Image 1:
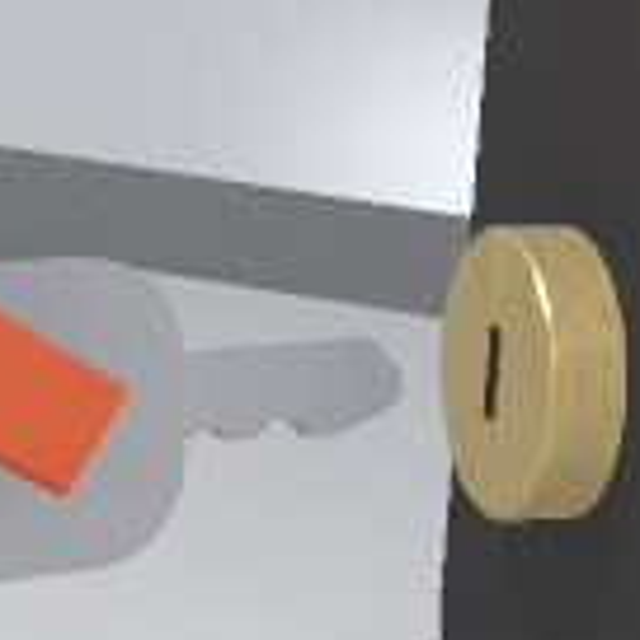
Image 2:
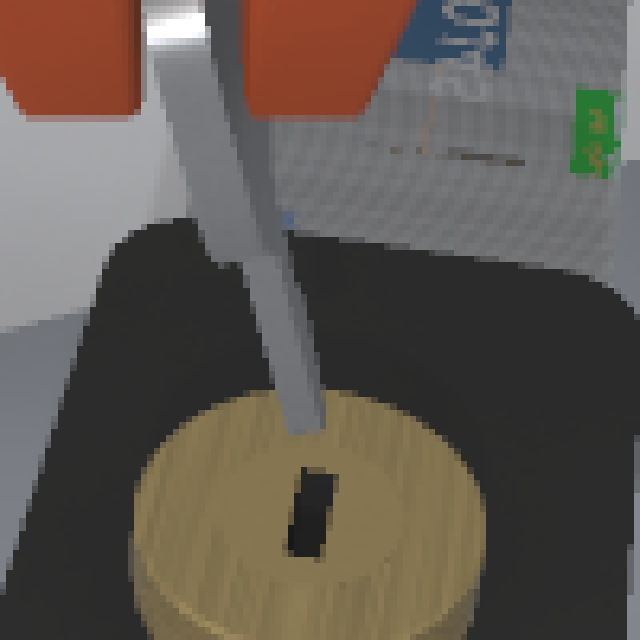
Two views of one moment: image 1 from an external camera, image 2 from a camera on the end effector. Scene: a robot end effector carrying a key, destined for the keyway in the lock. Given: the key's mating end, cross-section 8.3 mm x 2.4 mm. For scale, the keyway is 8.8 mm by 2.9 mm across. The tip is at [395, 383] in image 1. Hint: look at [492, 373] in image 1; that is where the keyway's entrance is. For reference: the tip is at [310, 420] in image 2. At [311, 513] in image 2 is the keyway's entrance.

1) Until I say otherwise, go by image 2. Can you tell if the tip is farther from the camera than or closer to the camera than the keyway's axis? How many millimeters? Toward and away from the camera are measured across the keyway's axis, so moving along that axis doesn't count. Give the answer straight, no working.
1 mm farther
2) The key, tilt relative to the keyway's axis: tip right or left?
Right
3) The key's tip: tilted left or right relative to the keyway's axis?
Right
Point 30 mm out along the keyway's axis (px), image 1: [170, 382]
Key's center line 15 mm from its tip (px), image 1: [250, 397]
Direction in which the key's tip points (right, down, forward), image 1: [0.76, -0.01, 0.65]
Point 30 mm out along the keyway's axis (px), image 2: [338, 216]
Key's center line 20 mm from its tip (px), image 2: [255, 212]
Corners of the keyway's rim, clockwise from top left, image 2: [301, 468], [338, 473], [321, 560], [283, 554]
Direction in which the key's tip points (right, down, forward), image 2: [0.22, 0.74, 0.64]
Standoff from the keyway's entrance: 10 mm
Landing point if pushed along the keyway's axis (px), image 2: [302, 506]
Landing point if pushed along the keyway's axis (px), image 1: [495, 380]
